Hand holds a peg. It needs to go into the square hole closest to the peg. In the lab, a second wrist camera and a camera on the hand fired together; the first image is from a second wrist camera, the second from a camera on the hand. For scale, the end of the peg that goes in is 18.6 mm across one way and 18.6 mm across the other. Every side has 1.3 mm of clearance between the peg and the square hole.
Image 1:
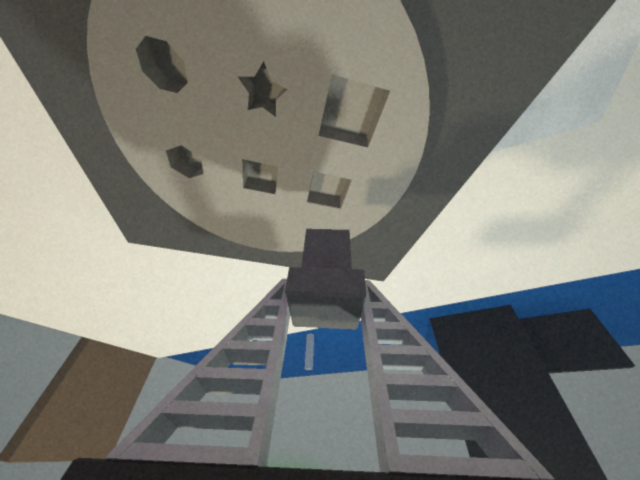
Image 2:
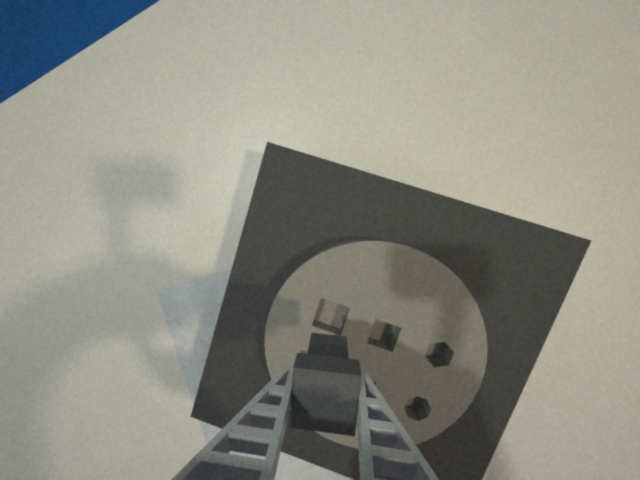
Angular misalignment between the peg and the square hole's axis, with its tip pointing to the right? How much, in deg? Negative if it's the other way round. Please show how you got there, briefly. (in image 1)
Tip at (327, 242)
30 mm back along its center line: (325, 300)
If it were straight, that would be at (326, 302)
The difference has a component of 1.3 px to the left
At about 2.68 px/mm, that's 1.3 / 2.68 = 0.5 mm
Its rear end leans asin(0.5 / 30) = 1° that way, so its tip points to the right
Final answer: 1
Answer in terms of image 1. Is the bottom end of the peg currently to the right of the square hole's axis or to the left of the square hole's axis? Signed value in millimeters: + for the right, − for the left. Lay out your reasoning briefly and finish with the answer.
Tip at (327, 242), square hole at (328, 191)
Gap along the axis ≈ 39.4 mm
Pushed straight in, it lands at (328, 190)
Its miss has a component of 0.1 px to the left
Scale that way ≈ 1.74 px/mm
Offset = 0.1 / 1.74 = 0.1 mm
Final answer: -0.1
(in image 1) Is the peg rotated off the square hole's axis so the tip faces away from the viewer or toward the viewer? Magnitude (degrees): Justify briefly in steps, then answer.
If it were straight, the peg would be seen about 49° from end-on
It's seen about 47° from end-on
Its rear end leans 49 - 47 = 2° toward the viewer, so its tip points away from the viewer
Final answer: Away, 2°
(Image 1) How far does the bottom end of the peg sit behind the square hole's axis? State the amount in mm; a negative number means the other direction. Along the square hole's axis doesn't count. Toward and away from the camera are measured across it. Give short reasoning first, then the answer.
Image 1: tip at (327, 242), square hole at (328, 191)
Image 2: tip at (327, 349), square hole at (330, 317)
Let g be the gap along the axis, d the offset away from image 1's camera, and s the offset to the right in image 1
s ≈ 0.0 mm
In image 1 it looks 22.7 mm out along the axis: 0.6 g + 0.8 d = 22.7
In image 2 it looks 16.5 mm out along the axis: 0.4 g - 0.92 d + 0.01 s = 16.5
Solving: g = 39.1 mm, d = -0.9 mm
Final answer: -0.9
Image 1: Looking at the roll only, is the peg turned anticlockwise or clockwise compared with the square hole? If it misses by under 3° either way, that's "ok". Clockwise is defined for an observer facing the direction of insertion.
Anticlockwise
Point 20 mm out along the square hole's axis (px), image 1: (327, 215)
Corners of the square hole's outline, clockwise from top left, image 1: (313, 172), (351, 180), (340, 208), (306, 202)
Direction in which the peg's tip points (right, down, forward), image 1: [0.05, -0.72, 0.69]
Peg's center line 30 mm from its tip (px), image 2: (324, 393)
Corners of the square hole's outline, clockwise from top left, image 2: (320, 298), (349, 308), (340, 335), (311, 325)
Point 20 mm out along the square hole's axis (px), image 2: (329, 330)
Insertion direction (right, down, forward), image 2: [0.09, -0.09, 0.99]
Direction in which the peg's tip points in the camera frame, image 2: [0.08, -0.13, 0.99]
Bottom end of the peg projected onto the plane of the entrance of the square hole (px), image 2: (330, 318)
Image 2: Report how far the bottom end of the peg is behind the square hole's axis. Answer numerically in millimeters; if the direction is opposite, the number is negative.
1.0
